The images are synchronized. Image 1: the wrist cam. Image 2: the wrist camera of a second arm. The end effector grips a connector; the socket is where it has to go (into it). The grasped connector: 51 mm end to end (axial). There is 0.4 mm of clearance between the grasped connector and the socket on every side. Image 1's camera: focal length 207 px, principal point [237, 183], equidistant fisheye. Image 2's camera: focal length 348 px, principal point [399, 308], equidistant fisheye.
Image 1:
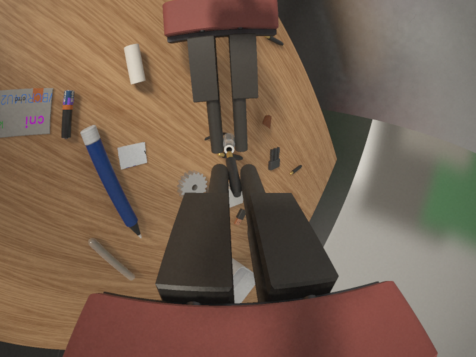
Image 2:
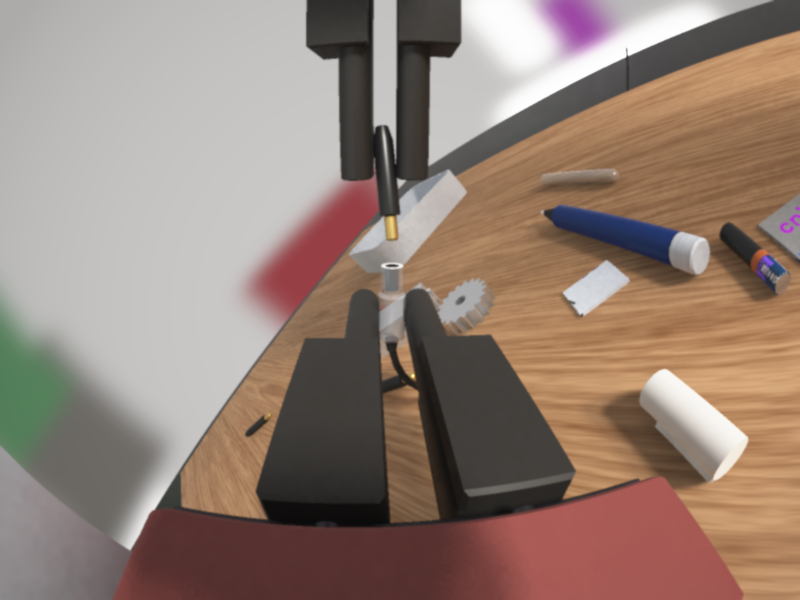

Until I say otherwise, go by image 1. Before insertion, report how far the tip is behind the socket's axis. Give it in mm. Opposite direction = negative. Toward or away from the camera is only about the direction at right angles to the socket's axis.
-1.3
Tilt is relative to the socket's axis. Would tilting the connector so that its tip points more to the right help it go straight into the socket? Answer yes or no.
yes
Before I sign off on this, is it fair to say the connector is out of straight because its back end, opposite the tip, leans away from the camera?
Yes
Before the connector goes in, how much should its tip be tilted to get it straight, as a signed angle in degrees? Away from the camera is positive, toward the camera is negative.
+13°
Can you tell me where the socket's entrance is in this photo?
[229, 149]
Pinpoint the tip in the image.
[229, 153]
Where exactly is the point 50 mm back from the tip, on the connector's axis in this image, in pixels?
[237, 193]
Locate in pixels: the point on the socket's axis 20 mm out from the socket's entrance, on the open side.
[229, 158]
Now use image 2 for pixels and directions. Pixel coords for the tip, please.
[392, 240]
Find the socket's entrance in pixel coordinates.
[392, 265]
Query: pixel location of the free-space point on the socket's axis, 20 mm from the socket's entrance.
[392, 220]
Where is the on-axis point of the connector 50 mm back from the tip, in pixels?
[382, 129]
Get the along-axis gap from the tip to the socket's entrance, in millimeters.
11.5 mm
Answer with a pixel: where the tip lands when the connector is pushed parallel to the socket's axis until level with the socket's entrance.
[392, 266]
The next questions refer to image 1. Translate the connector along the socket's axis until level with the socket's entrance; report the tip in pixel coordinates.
[229, 148]
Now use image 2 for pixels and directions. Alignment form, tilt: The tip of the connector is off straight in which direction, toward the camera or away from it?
The tip is off straight by 13° toward the camera.
